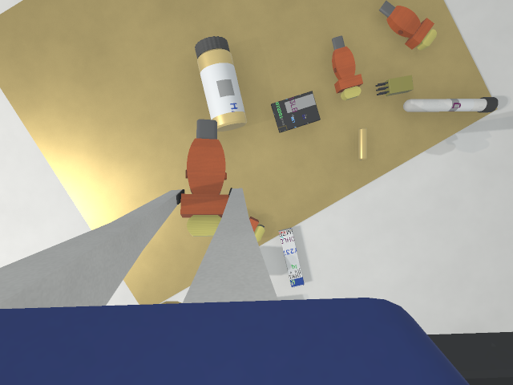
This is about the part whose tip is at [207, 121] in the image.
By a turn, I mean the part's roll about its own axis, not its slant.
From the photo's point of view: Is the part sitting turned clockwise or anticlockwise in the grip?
clockwise
